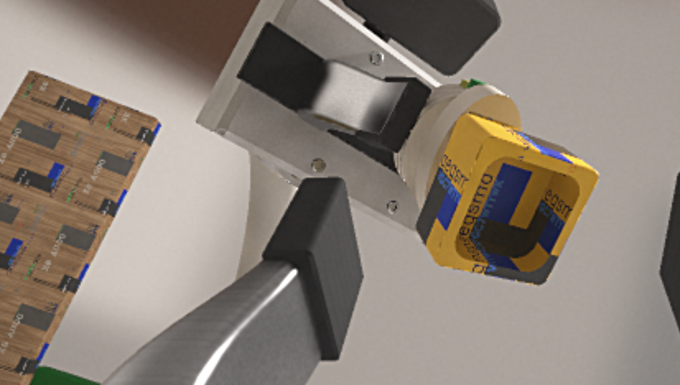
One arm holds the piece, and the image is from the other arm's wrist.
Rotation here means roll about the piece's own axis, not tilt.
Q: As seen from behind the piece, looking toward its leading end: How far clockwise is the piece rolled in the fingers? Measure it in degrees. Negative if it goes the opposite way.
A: 15

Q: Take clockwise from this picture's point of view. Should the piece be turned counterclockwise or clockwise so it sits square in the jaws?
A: Clockwise

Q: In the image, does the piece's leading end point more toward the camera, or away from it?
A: Toward
